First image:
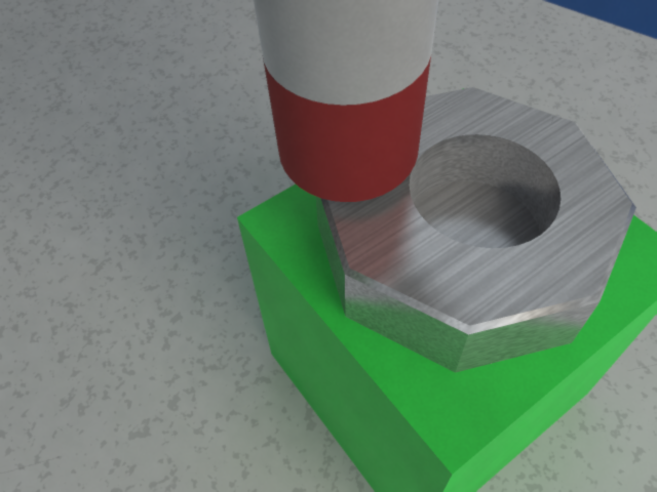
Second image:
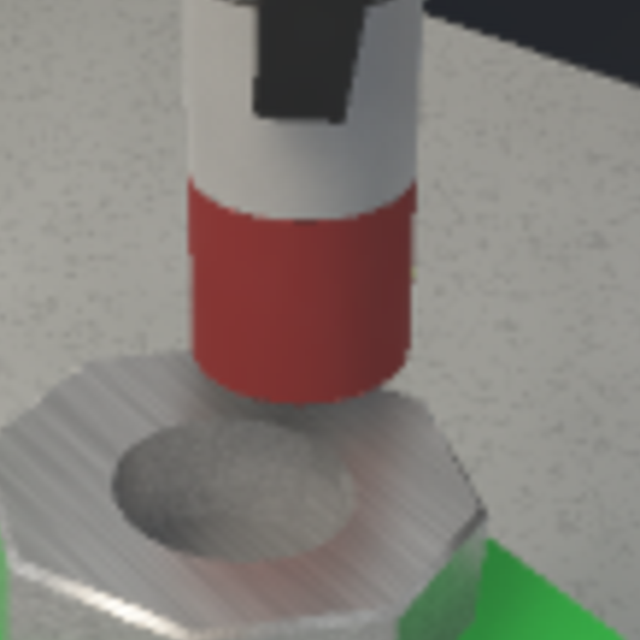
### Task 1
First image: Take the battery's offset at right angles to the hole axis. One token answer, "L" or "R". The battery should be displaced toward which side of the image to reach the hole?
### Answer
R
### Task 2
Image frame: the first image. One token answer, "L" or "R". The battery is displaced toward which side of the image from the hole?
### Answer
L
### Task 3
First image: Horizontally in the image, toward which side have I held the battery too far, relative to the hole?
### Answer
The left.
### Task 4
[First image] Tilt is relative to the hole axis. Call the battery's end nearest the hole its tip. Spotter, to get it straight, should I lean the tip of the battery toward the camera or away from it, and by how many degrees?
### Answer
Toward the camera, 3°
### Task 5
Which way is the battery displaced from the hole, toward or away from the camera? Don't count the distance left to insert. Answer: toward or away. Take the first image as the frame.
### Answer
away
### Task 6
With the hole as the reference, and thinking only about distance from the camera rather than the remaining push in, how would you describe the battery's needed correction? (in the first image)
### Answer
Closer to the camera
